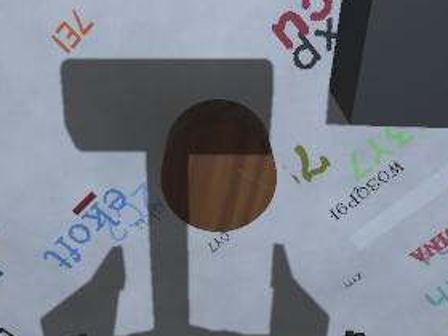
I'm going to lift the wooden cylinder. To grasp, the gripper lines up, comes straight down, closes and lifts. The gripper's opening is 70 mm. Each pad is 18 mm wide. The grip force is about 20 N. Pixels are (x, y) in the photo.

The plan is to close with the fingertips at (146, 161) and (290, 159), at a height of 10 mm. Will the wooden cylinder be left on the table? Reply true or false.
false
